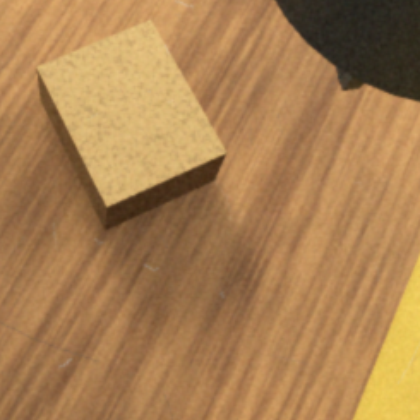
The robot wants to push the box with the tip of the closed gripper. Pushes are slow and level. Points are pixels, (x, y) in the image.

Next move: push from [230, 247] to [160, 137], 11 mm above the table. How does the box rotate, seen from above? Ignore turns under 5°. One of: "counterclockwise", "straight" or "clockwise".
counterclockwise
